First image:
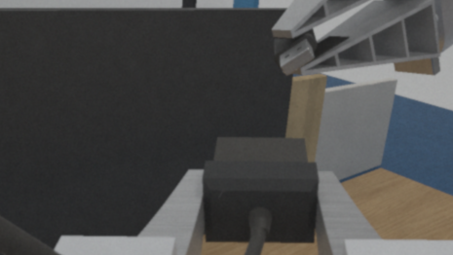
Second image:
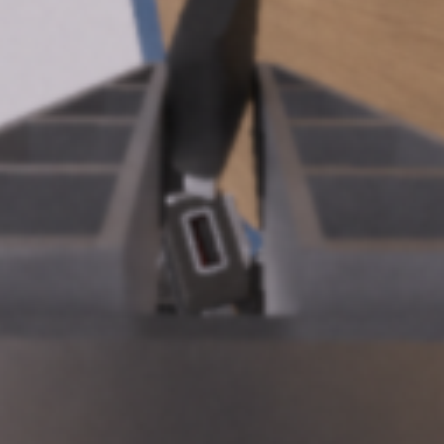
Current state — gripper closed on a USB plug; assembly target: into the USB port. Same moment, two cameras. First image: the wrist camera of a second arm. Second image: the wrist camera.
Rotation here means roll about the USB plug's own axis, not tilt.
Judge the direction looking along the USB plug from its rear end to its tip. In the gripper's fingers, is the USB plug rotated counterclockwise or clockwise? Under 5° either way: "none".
clockwise
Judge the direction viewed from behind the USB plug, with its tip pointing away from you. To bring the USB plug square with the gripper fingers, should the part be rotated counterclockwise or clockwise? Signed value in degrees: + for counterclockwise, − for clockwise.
18.8
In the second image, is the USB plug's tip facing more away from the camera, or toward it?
away
